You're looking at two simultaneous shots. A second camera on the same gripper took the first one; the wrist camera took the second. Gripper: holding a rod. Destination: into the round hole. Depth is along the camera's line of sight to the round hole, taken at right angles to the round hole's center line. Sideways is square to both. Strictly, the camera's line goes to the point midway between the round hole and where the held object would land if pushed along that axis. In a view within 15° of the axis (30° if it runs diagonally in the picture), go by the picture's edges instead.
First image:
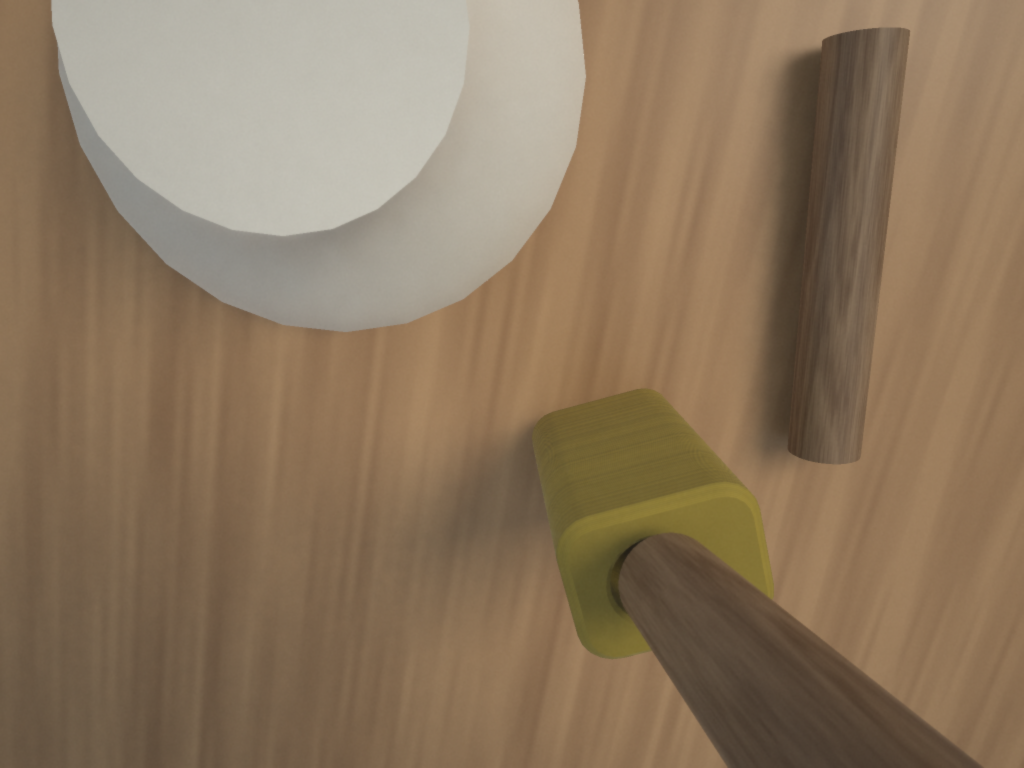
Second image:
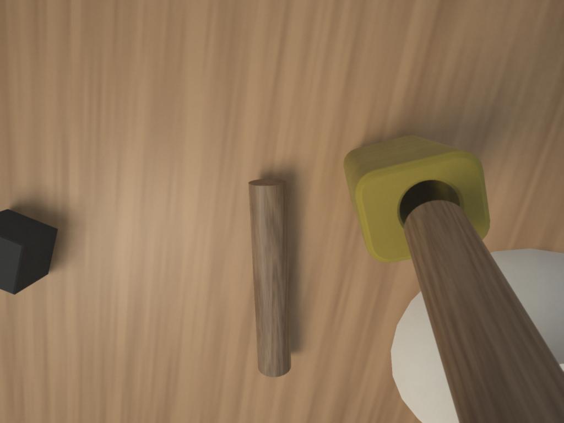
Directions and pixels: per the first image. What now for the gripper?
Swing the rod's back end 7.4° to the left and 10.3° further from the camera, pivoting on its tip. Shift the rod 1.3 mm to the left and 3.1 mm further from the camera. Then push it straight in.
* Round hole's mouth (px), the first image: (659, 582)
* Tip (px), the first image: (668, 582)
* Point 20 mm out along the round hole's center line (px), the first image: (696, 663)
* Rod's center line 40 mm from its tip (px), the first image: (798, 725)
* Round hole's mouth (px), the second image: (430, 209)
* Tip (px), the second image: (435, 227)
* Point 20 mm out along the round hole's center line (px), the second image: (455, 233)
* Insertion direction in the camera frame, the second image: [0.10, -0.27, 0.96]
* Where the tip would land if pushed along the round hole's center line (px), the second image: (429, 221)
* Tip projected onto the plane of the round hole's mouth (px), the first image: (659, 564)
